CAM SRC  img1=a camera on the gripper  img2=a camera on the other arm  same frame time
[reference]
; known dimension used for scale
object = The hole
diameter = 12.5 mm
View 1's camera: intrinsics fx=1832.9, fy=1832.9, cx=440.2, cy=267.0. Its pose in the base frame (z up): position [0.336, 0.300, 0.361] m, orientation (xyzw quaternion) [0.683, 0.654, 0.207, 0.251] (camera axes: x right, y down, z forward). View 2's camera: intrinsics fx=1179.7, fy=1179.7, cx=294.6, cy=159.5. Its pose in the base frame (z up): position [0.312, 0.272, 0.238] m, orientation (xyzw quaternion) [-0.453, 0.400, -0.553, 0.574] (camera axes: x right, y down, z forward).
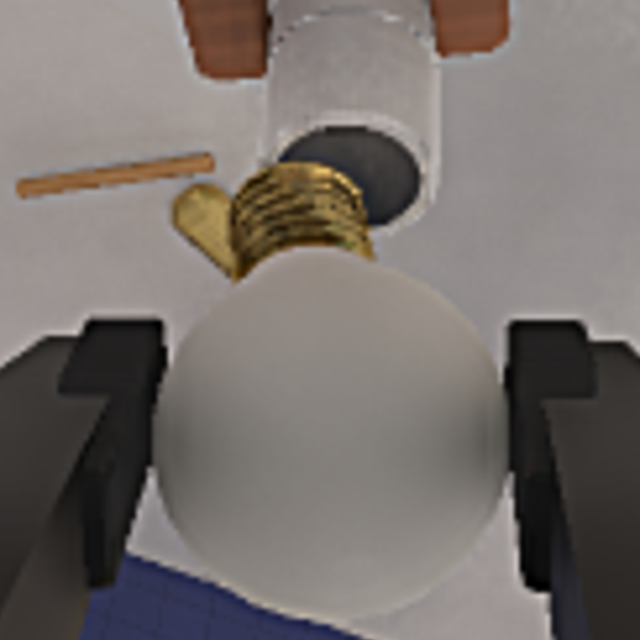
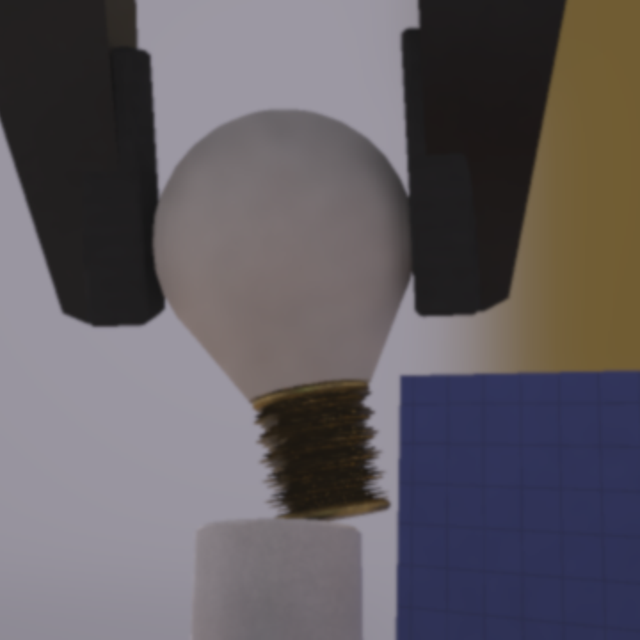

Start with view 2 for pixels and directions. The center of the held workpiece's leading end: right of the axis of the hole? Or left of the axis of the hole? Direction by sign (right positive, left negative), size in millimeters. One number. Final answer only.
4.9

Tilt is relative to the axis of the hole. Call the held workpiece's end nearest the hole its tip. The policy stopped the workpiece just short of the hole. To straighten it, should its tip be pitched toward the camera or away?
Its tip should be pitched toward the camera.

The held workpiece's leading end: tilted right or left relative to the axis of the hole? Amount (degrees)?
10 degrees right

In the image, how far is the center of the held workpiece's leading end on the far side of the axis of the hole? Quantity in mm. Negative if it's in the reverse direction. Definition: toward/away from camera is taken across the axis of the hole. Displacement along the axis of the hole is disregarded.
2.2
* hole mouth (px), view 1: (348, 179)
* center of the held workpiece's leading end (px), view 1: (295, 213)
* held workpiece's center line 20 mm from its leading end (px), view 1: (321, 370)
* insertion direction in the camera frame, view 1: [0.00, -0.72, 0.69]
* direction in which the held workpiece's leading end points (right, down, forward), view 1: [-0.16, -0.63, 0.76]
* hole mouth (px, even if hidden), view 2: (278, 529)
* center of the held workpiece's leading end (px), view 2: (331, 519)
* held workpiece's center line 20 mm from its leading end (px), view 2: (296, 311)
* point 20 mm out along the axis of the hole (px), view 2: (281, 318)
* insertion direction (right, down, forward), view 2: [-0.01, 0.91, -0.41]
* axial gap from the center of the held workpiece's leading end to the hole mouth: 1.2 mm
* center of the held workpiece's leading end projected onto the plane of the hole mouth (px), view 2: (331, 532)
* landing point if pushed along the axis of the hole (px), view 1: (295, 203)

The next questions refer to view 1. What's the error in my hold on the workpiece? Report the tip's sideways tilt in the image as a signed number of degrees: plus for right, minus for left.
-8°
